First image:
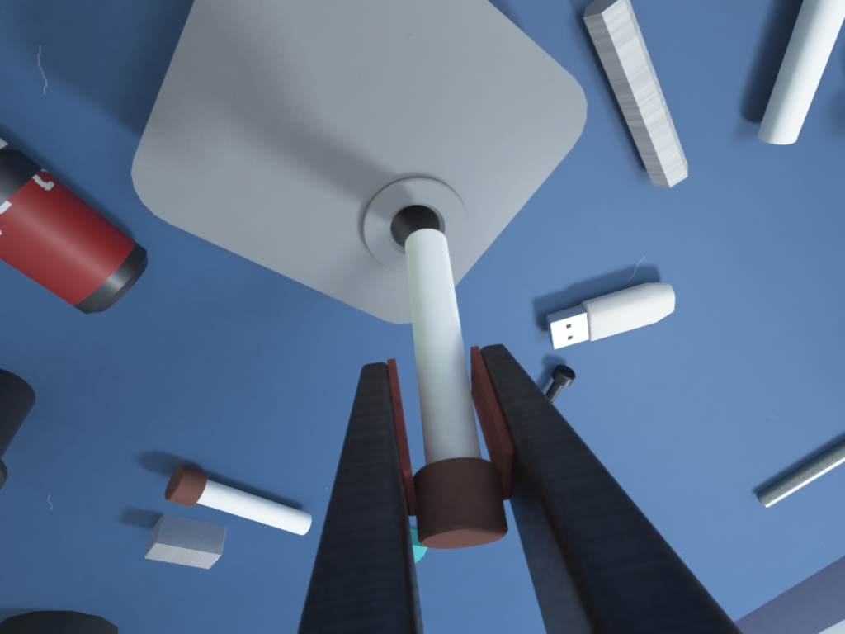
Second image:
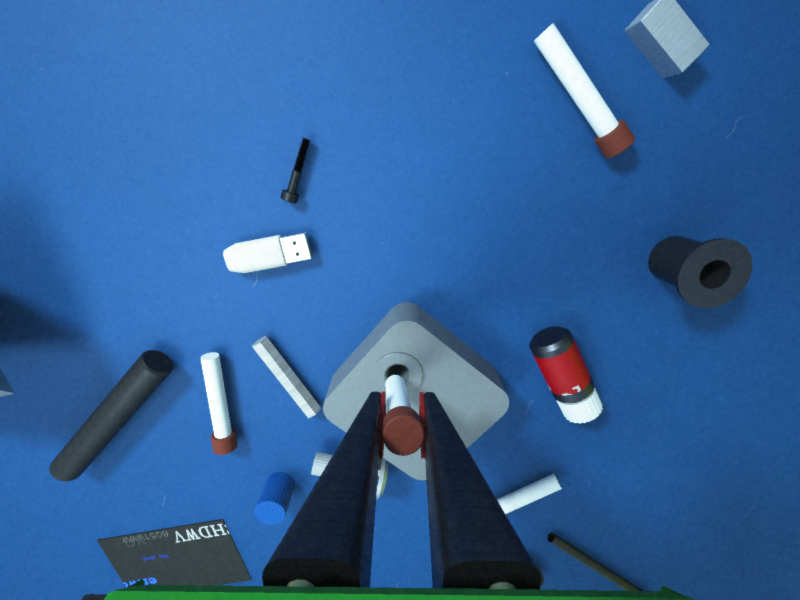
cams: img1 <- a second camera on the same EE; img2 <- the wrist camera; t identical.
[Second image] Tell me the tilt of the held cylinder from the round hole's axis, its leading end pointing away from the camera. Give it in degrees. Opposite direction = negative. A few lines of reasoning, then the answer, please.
Leading end at (395, 384)
50 mm back along its center line: (402, 427)
If it were straight, that would be at (392, 464)
The difference has a component of 33.5 px toward the camera
At about 2.51 px/mm, that's 33.5 / 2.51 = 13.3 mm
Its back end leans asin(13.3 / 50) = 15° that way, so its leading end points away from the camera
Final answer: +15
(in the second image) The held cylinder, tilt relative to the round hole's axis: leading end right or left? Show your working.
Leading end at (395, 384)
50 mm back along its center line: (402, 427)
If it were straight, that would be at (392, 464)
The difference has a component of 8.8 px right
At about 3.04 px/mm, that's 8.8 / 3.04 = 2.9 mm
Its back end leans asin(2.9 / 50) = 3° that way, so its leading end points left
Final answer: Left
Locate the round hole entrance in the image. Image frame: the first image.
(415, 229)
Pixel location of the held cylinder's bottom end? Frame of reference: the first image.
(425, 244)
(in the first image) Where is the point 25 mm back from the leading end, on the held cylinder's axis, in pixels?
(438, 345)
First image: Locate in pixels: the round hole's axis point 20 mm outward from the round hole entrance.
(429, 281)
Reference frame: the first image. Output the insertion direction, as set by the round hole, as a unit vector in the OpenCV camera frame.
[-0.14, -0.62, 0.77]
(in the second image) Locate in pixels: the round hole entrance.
(398, 375)
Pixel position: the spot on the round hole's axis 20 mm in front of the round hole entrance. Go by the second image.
(397, 400)
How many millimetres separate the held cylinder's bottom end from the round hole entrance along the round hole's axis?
7.0 mm
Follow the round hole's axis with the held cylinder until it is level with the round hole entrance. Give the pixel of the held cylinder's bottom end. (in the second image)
(395, 376)
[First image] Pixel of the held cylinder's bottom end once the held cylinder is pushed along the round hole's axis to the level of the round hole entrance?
(421, 227)
